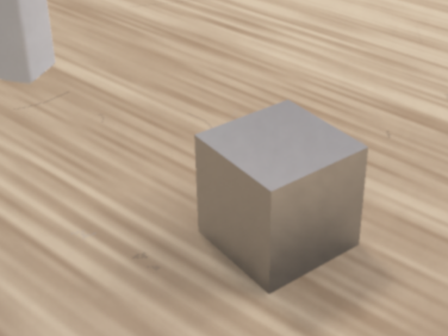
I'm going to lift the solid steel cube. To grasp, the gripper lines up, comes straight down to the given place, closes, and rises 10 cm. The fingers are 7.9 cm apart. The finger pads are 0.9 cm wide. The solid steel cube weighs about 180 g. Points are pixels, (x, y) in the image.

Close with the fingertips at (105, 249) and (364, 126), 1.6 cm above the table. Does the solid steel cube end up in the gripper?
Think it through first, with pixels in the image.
Way in: clear.
The fingers overlap it by 1.2 cm from their tips.
Width at the pads: 2.7 cm
Once gripped, the pads press on it head-on.
Weight: about 180 g
Center of mass: (279, 191), 0.5 cm horizontally from the middle of where it's gripped
The pads can hold that.
Answer: Yes
